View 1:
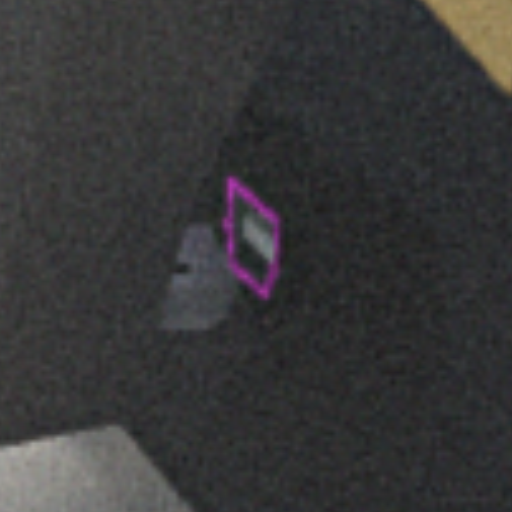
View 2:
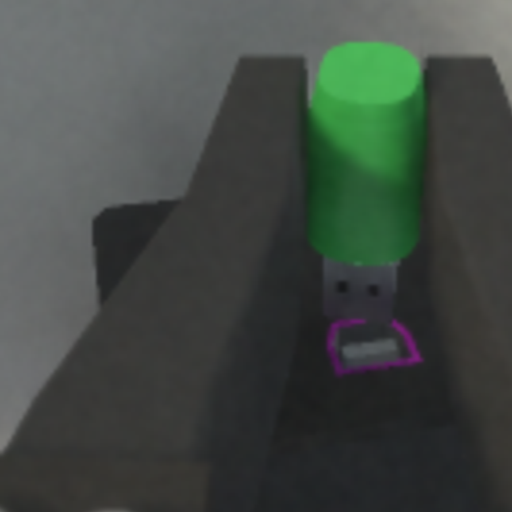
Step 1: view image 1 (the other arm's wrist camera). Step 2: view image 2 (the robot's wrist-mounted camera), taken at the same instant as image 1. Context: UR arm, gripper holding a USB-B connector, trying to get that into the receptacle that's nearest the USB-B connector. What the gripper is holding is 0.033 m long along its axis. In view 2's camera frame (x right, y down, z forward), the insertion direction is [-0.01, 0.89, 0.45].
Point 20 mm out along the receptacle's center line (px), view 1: x=59, y=273
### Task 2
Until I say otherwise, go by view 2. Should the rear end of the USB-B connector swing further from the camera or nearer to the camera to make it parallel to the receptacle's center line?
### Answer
Further
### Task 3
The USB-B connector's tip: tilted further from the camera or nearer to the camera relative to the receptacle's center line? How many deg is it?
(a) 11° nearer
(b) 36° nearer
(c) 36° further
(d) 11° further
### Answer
d
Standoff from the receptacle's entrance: 4.0 mm
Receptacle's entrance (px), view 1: x=251, y=240
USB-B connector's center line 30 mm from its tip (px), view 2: x=368, y=98
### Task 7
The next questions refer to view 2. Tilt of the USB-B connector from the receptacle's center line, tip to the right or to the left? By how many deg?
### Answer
Left, 1°
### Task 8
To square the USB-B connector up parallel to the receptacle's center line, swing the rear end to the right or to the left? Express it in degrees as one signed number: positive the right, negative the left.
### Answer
-1
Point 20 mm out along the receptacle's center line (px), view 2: x=372, y=200
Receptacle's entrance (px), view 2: x=369, y=343
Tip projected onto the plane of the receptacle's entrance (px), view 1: x=250, y=275
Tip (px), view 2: x=360, y=298
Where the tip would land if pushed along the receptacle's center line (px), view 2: x=360, y=324
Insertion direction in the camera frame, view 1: [0.96, -0.14, 0.23]
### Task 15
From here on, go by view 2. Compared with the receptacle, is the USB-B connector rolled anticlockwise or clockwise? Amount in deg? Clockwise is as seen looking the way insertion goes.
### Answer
Clockwise, 21°
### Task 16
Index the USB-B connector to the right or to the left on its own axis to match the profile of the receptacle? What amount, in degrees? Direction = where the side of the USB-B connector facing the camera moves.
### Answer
Right, 21°
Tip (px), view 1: x=212, y=281
